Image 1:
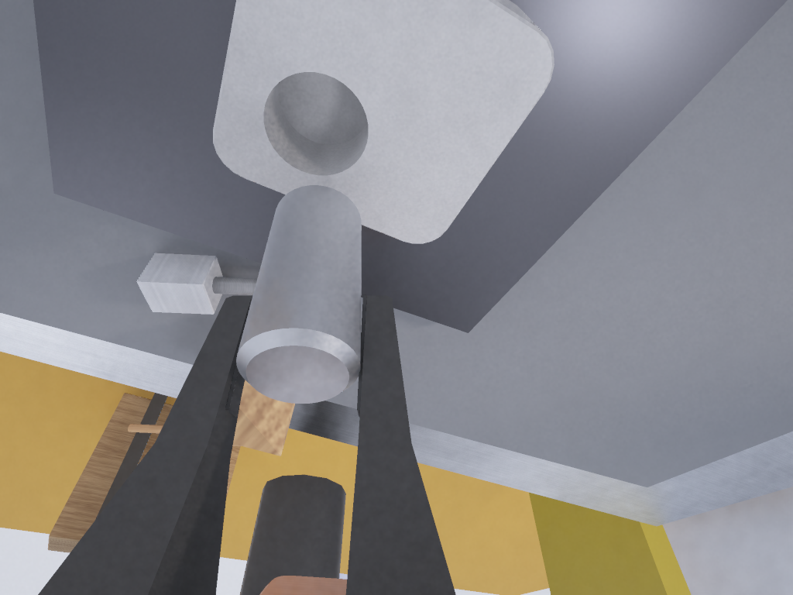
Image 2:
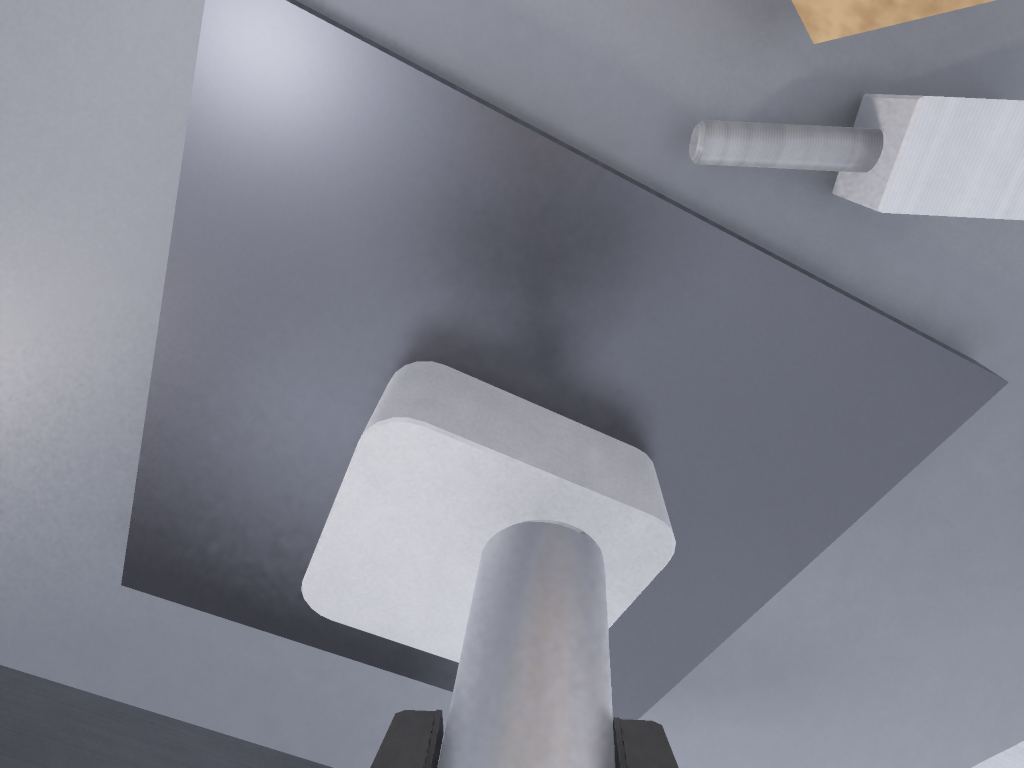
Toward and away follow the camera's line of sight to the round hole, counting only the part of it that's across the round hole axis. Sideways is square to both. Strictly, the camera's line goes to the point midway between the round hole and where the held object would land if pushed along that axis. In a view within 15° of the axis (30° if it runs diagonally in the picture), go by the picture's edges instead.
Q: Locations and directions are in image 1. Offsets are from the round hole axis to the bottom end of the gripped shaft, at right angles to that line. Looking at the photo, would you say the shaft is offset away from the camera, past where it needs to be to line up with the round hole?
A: Yes
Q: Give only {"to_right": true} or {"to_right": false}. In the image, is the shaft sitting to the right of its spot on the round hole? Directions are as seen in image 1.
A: {"to_right": true}
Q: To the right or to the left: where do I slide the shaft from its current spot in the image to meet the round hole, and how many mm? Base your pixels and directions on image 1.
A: To the left, 6.1 mm
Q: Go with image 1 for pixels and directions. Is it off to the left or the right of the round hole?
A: right
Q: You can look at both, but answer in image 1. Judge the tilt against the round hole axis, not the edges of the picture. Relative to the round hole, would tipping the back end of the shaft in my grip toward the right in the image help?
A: No
